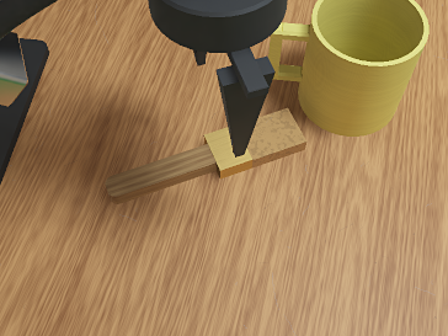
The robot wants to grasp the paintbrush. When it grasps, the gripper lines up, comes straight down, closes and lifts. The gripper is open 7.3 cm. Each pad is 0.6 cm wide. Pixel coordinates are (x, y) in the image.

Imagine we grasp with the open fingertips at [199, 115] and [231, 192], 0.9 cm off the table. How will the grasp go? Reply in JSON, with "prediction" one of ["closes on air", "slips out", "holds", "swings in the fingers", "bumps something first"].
{"prediction": "holds"}
